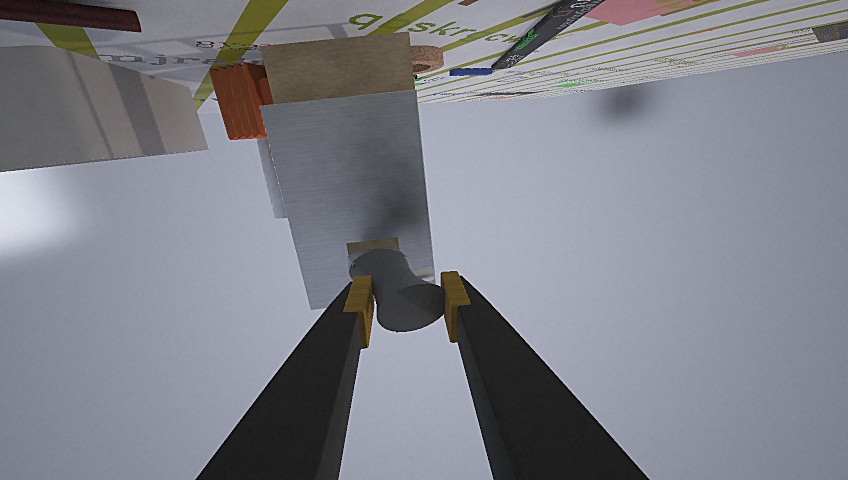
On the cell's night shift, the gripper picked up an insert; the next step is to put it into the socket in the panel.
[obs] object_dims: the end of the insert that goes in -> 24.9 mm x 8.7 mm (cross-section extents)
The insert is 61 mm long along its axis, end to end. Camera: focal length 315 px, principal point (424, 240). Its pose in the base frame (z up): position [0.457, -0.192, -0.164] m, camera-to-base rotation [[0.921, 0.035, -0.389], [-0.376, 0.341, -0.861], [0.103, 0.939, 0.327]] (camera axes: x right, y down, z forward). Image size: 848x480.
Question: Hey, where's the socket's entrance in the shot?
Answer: (373, 249)

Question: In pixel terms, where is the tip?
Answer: (367, 253)

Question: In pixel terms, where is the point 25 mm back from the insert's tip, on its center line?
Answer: (382, 270)

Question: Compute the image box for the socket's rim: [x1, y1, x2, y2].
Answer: [346, 237, 400, 262]

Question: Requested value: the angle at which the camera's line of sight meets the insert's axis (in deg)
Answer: 24

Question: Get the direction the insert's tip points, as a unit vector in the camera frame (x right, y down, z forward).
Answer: [-0.43, -0.27, 0.86]

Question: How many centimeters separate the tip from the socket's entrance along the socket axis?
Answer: 0.56 cm

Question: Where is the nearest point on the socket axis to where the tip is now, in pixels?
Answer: (372, 253)

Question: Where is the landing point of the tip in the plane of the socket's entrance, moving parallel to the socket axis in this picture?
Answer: (368, 249)

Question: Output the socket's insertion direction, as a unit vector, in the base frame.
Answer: [-0.44, -0.90, 0.00]

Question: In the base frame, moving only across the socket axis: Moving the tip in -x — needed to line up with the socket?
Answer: No

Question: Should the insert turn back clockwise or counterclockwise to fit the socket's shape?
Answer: counterclockwise

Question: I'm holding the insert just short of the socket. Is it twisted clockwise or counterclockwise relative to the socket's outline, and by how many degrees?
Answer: Clockwise, 7 degrees.

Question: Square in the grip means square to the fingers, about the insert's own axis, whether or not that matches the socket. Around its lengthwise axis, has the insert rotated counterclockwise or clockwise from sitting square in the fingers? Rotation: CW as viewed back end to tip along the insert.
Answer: Clockwise

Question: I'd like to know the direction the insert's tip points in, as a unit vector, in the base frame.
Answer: [-0.74, -0.68, -0.01]

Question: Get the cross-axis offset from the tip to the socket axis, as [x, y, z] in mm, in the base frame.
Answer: [2.6, -1.3, 0.6]

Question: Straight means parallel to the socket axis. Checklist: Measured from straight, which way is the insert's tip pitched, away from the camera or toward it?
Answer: The tip is pitched 8° away from the camera.

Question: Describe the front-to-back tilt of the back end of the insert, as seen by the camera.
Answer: Leaning toward the camera

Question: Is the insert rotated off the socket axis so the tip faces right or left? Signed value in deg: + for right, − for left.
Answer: -20
